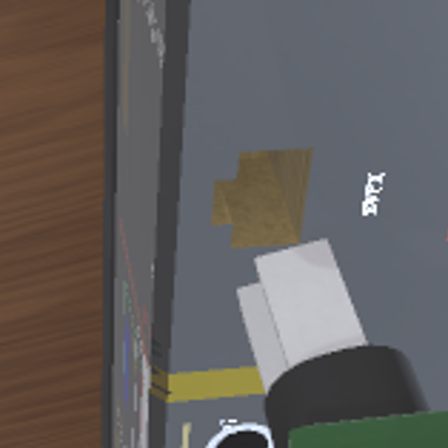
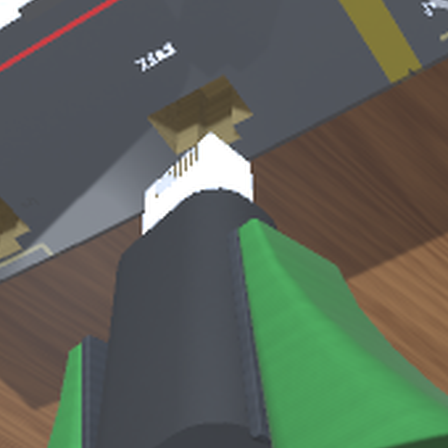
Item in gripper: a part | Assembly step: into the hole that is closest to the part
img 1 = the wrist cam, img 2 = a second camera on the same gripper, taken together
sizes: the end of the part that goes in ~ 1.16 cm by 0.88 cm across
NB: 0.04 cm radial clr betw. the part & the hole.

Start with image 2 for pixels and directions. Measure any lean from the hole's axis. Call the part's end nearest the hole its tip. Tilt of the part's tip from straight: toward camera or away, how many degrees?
Away, 2.7°
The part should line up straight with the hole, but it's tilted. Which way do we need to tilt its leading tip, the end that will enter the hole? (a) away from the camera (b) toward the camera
b
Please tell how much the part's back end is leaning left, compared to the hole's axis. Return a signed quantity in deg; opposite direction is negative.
-1.4
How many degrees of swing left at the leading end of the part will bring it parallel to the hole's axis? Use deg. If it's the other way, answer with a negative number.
-1.4
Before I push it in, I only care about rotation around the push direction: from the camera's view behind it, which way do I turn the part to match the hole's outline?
Clockwise
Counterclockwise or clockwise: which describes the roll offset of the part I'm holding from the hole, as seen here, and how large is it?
Counterclockwise, 14.3°.
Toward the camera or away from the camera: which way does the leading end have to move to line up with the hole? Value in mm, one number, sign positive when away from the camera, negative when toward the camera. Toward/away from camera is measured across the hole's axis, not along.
0
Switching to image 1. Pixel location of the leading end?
(298, 289)
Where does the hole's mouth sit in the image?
(270, 199)
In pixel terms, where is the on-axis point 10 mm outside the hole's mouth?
(293, 265)
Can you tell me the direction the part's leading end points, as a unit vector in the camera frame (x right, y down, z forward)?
[-0.21, -0.68, 0.70]
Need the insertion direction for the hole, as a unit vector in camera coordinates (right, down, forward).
[-0.19, -0.64, 0.74]
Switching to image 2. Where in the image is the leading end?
(197, 176)
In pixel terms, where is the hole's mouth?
(199, 115)
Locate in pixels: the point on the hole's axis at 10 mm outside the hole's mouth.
(197, 159)
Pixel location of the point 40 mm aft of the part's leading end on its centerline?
(193, 420)
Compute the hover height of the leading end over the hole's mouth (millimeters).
13 mm
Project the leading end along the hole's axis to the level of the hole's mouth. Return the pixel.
(200, 117)
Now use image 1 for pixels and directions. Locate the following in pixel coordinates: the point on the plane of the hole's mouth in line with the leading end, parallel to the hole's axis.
(267, 199)
